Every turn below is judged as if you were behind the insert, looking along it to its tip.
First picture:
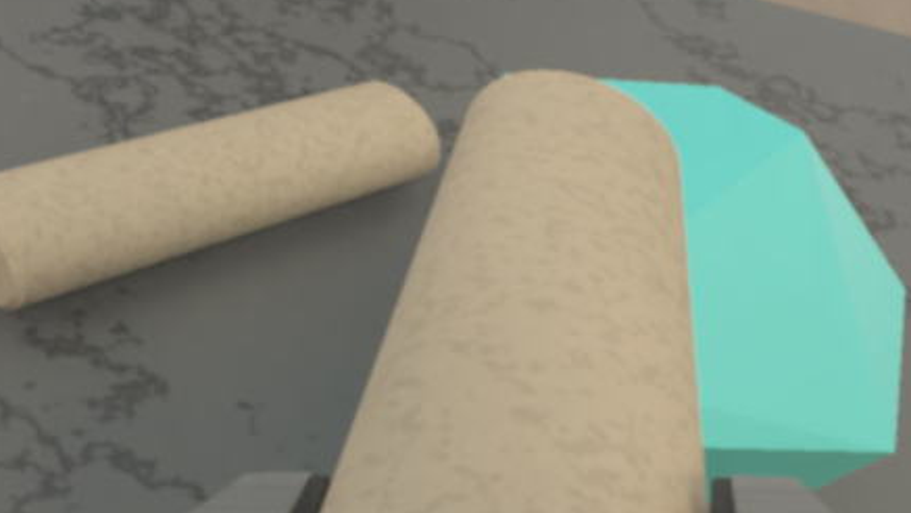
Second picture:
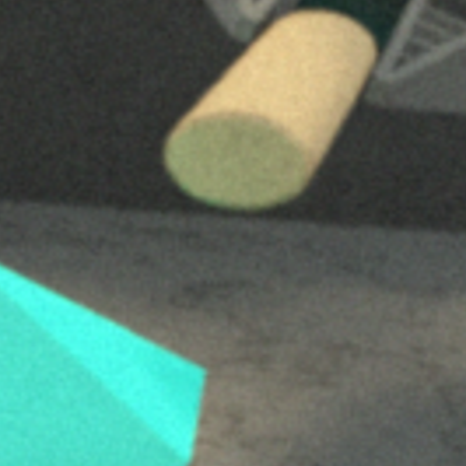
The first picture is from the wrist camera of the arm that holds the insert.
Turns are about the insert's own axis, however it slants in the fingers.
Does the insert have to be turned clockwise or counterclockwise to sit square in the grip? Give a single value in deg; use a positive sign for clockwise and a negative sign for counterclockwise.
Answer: -20

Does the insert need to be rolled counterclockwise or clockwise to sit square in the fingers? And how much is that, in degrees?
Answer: Counterclockwise, 20°
